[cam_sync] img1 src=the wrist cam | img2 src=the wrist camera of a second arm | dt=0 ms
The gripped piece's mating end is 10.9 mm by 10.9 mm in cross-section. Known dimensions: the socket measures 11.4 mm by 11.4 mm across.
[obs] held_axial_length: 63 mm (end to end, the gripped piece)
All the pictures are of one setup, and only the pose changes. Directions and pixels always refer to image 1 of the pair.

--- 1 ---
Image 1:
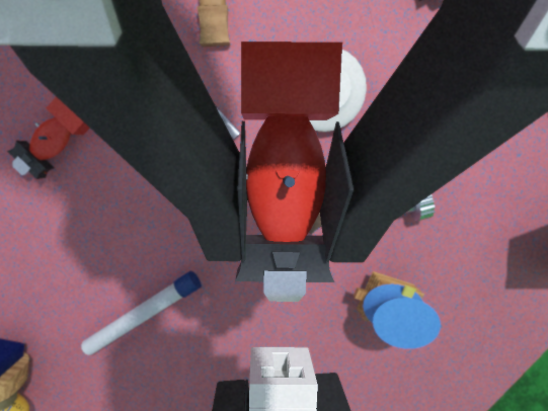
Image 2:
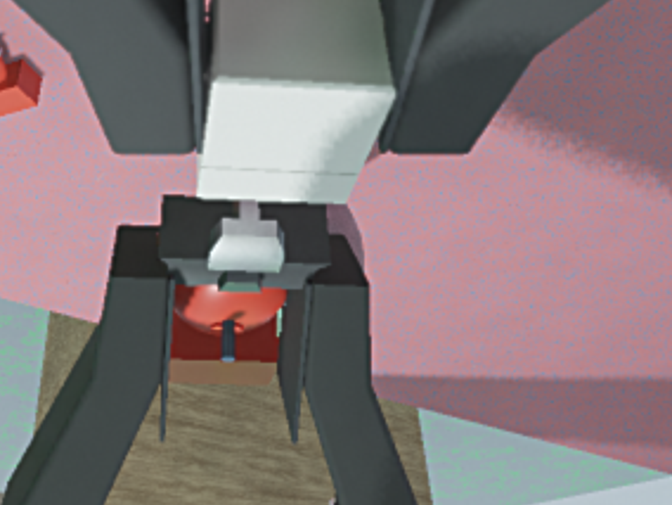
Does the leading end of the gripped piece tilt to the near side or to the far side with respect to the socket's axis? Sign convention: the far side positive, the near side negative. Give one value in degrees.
0
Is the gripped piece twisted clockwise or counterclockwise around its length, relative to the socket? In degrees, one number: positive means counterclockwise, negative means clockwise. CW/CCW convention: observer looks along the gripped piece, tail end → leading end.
0
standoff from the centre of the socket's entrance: 2.12 cm

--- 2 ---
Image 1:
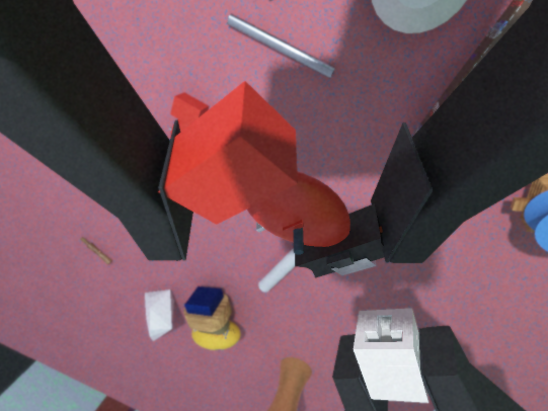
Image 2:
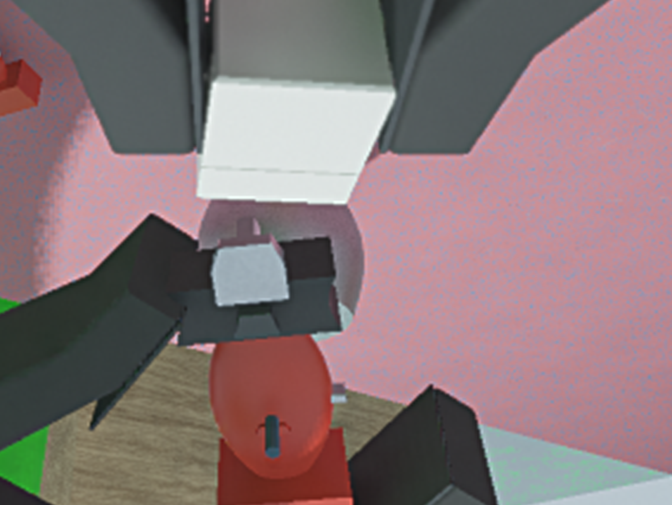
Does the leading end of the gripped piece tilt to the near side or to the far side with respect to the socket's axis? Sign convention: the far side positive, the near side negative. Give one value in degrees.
29
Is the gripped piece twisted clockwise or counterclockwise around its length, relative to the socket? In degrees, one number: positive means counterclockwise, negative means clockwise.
1
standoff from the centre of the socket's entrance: 2.81 cm

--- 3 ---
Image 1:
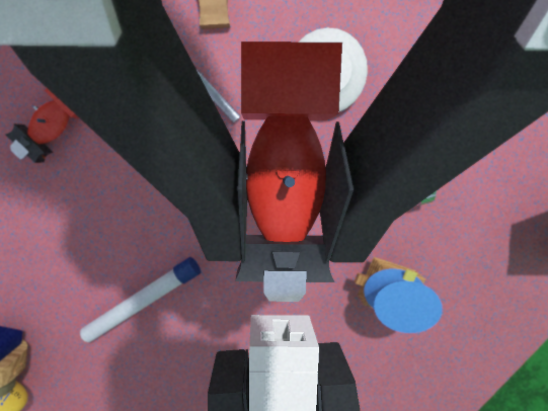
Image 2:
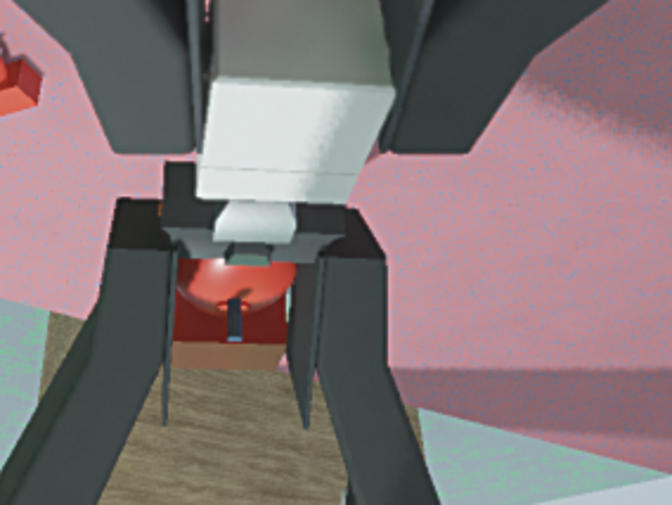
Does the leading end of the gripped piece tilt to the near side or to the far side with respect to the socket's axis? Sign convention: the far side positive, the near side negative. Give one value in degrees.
0
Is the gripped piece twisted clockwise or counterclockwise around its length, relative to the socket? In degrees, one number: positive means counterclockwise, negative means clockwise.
0
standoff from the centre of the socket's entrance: 1.04 cm

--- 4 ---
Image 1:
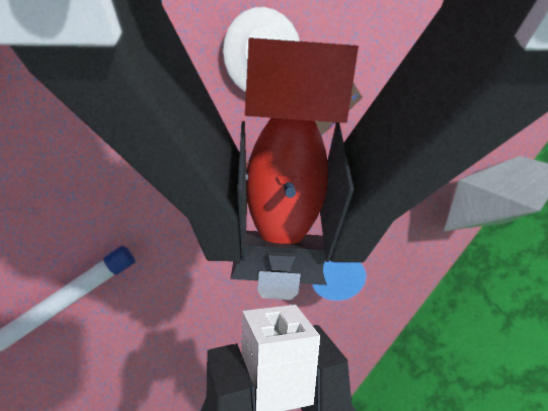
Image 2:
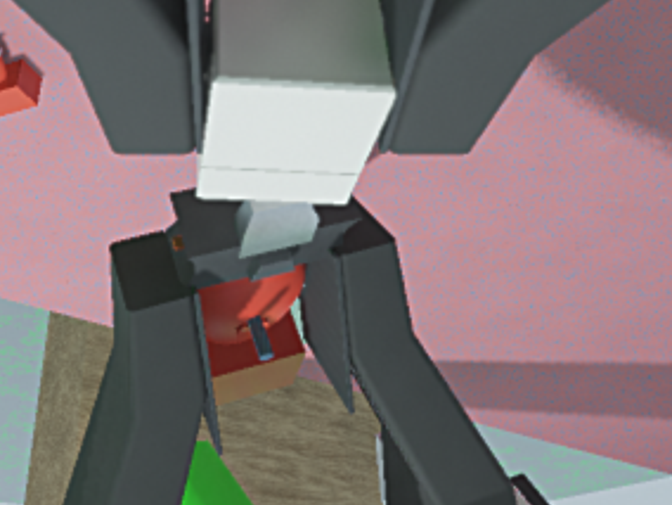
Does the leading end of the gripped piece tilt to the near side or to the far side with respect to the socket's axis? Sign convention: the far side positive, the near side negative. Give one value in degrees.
4
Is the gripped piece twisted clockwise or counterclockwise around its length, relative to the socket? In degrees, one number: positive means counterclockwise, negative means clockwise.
-17
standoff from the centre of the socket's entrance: 1.08 cm

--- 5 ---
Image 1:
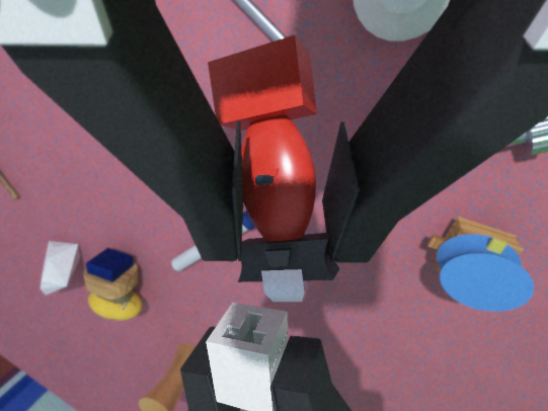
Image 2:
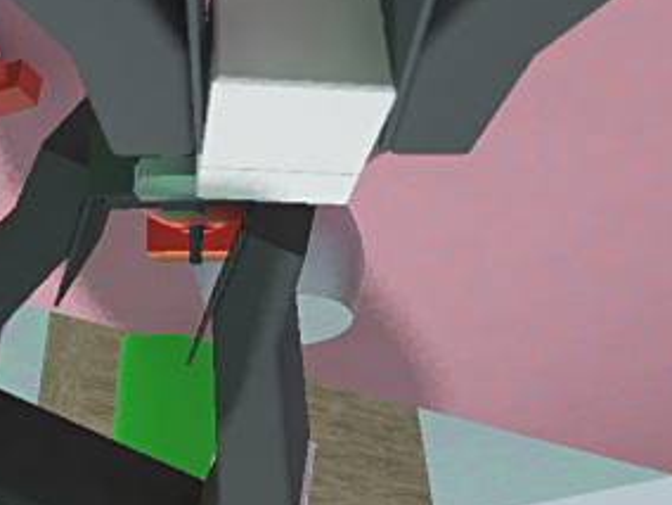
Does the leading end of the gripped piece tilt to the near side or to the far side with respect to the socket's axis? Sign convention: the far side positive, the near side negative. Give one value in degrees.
-18
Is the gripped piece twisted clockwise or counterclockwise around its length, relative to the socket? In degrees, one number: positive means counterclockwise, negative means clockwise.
0
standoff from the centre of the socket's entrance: 0.99 cm
